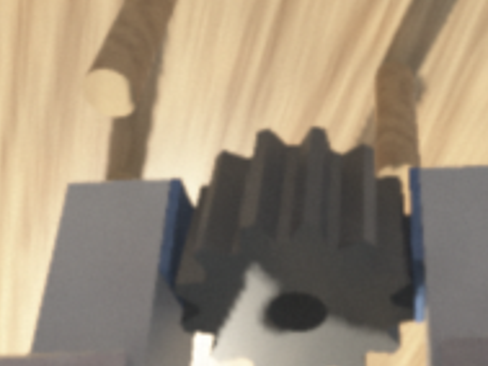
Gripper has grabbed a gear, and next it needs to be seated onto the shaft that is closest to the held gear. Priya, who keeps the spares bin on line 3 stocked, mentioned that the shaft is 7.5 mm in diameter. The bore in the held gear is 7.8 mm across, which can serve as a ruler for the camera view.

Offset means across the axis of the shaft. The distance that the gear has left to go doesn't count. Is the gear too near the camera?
Yes
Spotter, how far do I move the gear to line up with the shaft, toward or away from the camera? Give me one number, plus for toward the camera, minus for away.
-1.7 mm
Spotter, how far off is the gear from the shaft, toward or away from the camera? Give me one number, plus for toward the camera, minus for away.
+1.7 mm
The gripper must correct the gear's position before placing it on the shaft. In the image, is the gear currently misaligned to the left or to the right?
To the left
